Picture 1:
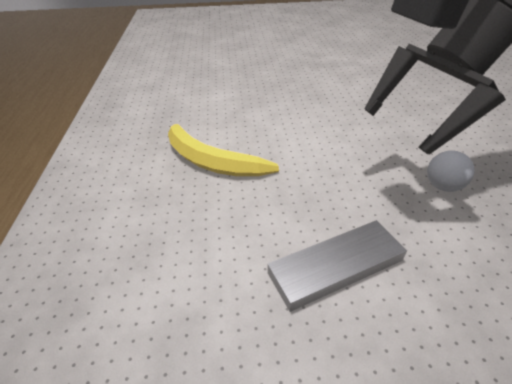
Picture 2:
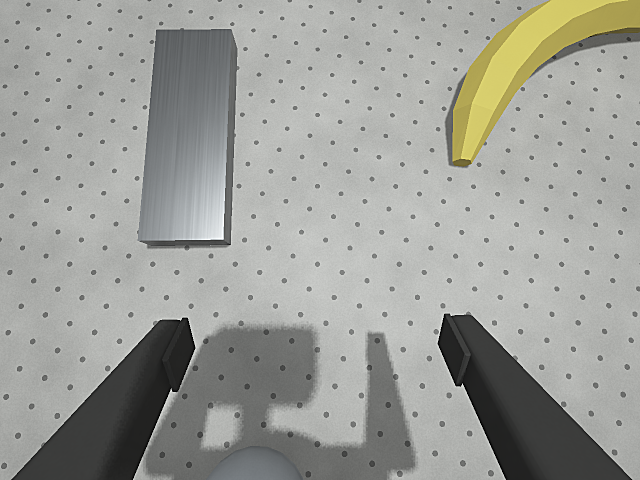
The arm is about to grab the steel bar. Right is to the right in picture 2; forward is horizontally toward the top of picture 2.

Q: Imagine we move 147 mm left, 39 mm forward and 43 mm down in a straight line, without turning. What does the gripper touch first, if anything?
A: Nothing
